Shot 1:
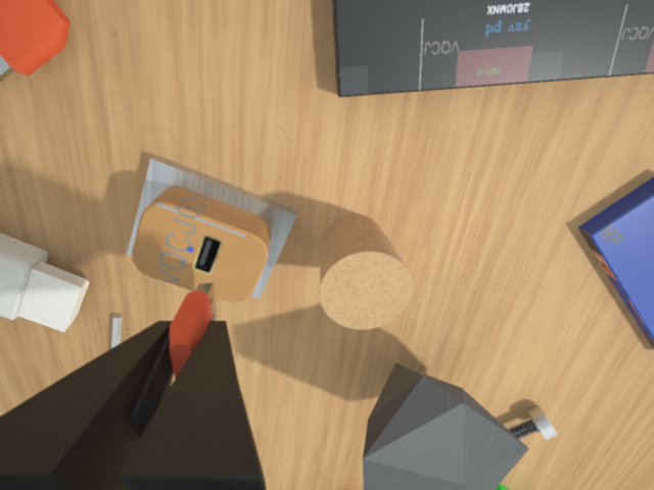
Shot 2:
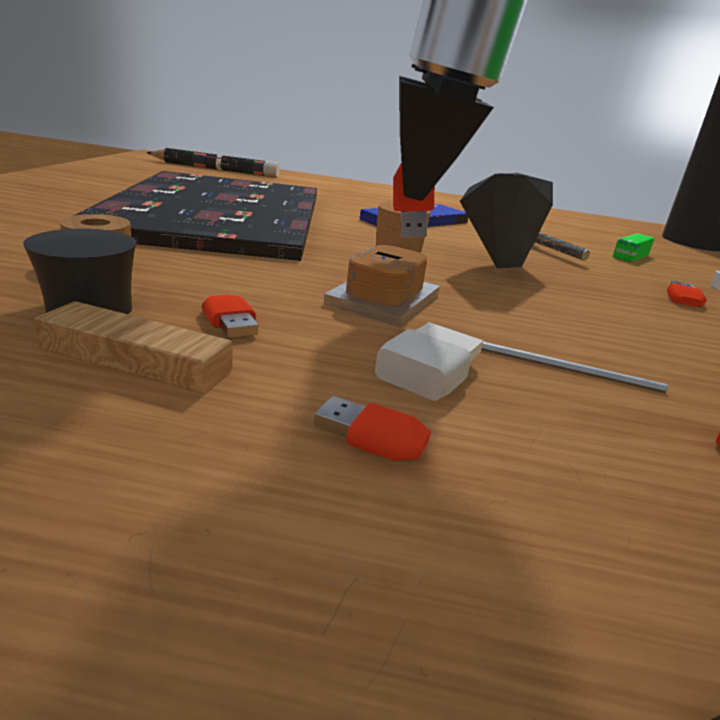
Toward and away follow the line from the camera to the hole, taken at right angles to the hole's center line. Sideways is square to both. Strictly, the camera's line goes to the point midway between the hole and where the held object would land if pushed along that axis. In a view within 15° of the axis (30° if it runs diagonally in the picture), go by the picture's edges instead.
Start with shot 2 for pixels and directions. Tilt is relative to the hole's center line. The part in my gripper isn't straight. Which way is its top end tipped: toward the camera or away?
Away from the camera.
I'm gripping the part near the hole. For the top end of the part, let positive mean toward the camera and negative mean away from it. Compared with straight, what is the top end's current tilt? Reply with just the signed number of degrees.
-3
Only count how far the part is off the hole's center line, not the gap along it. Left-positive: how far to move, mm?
10.5 mm
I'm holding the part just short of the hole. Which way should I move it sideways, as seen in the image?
Left.
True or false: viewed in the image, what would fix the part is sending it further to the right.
False
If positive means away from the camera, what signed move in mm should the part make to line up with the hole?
-1.6 mm
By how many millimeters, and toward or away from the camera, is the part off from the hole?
1.6 mm away from the camera.
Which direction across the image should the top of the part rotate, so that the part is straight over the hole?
Right
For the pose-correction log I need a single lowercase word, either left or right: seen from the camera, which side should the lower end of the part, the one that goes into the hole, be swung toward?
left
